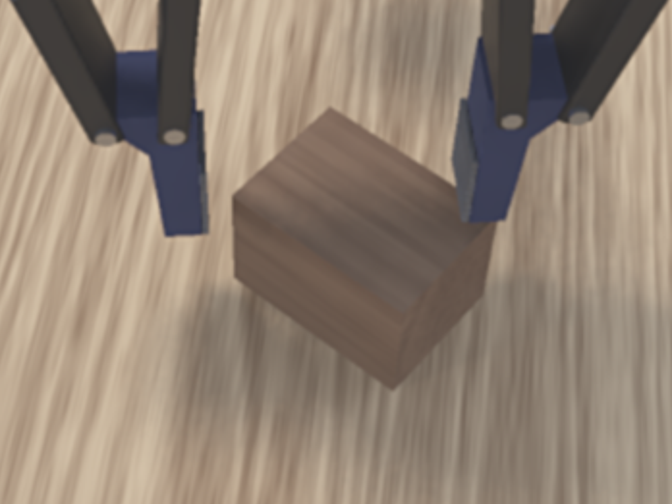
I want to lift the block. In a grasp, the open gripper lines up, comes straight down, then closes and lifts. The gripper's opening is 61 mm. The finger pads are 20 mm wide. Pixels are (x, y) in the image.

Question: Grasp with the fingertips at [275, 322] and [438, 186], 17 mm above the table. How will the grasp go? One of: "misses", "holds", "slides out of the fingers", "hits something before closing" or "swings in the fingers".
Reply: holds
